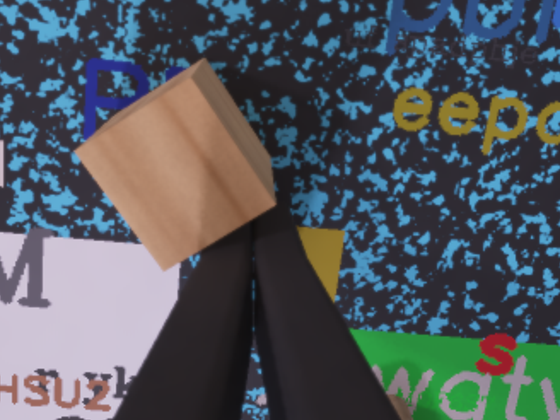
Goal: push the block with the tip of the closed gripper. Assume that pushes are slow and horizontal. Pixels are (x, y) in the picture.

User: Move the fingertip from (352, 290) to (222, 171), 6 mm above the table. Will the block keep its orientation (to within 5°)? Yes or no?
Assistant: Yes
